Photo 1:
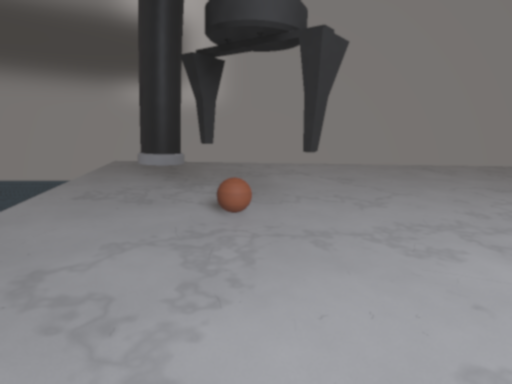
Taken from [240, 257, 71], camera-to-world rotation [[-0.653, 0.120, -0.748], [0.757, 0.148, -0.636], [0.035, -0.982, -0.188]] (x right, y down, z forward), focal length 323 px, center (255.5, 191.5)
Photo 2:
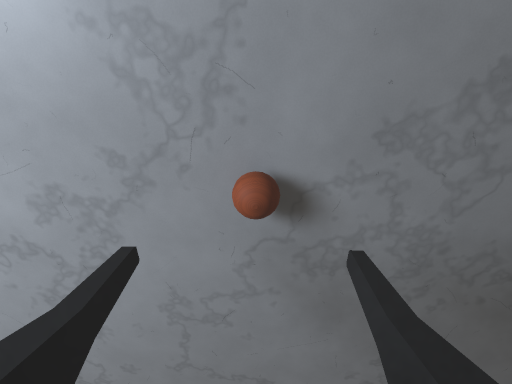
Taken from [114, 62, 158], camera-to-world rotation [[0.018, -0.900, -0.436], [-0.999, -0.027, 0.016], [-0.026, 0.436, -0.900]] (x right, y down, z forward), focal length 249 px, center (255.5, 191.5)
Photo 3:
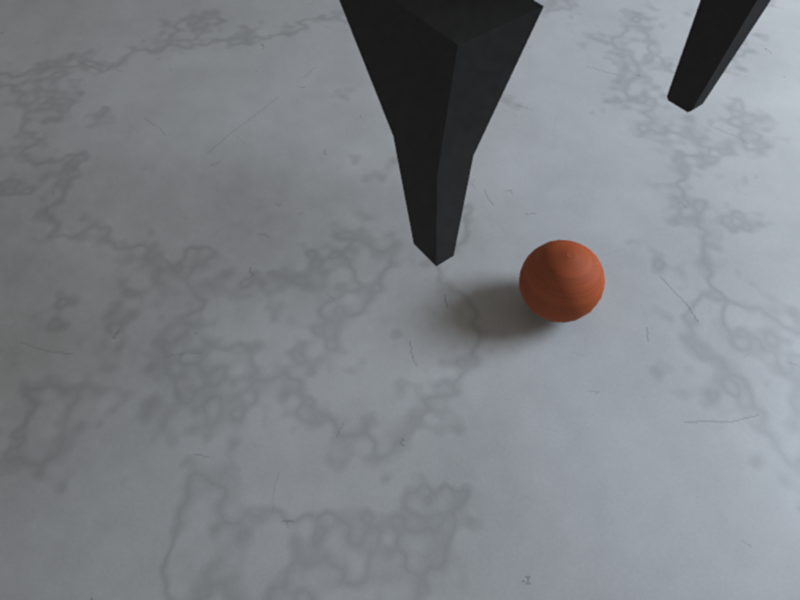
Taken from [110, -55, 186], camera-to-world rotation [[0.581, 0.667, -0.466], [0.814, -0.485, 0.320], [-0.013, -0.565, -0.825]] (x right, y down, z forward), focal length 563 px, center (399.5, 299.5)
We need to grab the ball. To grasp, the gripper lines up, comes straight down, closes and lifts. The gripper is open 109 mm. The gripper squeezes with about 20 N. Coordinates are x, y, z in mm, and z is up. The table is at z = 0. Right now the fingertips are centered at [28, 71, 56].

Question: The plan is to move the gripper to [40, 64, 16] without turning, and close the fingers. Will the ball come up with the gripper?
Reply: Yes
